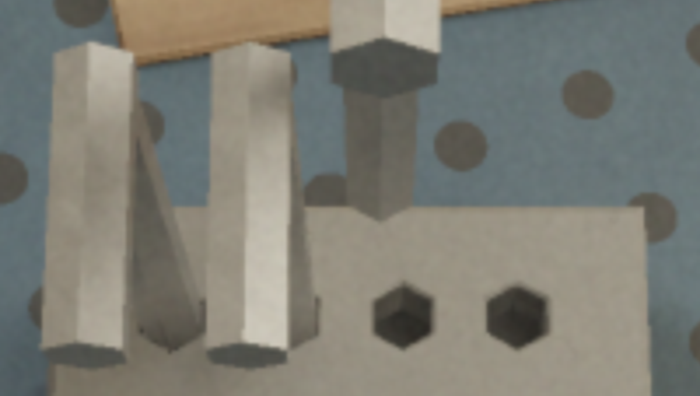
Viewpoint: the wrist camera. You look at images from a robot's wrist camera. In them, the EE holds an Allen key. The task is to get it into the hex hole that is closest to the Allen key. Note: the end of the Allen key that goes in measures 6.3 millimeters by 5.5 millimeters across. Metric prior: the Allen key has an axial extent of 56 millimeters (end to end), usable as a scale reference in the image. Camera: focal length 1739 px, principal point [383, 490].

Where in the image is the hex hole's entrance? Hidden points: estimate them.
[402, 315]
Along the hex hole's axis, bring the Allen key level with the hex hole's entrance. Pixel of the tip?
[380, 288]
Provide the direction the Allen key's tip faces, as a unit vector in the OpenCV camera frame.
[-0.01, 0.27, 0.96]
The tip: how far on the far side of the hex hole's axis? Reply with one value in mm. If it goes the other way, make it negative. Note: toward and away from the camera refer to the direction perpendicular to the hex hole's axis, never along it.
3
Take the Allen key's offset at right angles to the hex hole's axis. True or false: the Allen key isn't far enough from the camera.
False
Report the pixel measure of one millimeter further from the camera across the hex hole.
9.9
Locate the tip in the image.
[380, 190]
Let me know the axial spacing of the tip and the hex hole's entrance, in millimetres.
24
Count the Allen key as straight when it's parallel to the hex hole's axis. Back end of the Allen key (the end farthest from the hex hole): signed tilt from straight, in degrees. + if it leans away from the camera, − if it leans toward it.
2.4°
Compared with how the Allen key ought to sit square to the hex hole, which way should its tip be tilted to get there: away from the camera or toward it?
Away from the camera
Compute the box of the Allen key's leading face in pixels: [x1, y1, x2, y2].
[347, 157, 412, 222]
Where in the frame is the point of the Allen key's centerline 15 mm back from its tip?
[380, 102]
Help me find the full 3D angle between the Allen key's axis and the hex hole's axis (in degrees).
2.5
